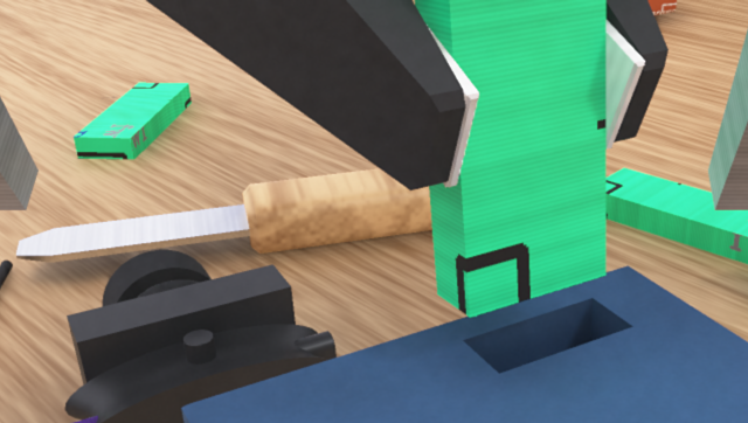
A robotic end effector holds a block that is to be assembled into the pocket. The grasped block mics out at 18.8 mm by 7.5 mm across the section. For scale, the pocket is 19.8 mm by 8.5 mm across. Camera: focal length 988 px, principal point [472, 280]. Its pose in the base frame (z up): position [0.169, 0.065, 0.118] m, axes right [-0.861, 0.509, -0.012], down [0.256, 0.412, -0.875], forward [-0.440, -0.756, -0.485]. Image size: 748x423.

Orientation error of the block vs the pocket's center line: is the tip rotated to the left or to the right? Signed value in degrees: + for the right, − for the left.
3

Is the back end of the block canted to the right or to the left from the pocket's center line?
left

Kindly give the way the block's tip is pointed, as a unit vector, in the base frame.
[0.01, 0.10, -1.00]

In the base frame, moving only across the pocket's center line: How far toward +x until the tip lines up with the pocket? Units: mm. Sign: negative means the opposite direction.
-4.4

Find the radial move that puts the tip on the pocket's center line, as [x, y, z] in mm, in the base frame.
[-4.4, -0.7, 0.0]

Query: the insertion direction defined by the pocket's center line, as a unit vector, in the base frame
[0.00, 0.00, -1.00]

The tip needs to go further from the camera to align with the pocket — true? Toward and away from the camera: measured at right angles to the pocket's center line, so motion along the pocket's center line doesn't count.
yes

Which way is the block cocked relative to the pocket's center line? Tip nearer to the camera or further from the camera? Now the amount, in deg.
nearer, 5 deg

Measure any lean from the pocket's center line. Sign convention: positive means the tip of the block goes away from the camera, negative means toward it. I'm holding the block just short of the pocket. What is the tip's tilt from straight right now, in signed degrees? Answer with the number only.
-5

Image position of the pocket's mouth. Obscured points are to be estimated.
[548, 333]

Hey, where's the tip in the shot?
[522, 285]

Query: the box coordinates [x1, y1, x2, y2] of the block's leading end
[437, 256, 606, 318]

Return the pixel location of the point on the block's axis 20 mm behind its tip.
[516, 119]

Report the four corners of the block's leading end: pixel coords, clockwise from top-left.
[437, 295], [569, 256], [606, 276], [469, 318]

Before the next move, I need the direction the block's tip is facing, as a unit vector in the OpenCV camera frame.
[0.06, 0.91, 0.41]

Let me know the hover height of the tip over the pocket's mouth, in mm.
8.4 mm

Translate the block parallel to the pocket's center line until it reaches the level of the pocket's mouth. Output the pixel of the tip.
[521, 346]

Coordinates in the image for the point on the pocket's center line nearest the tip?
[550, 273]
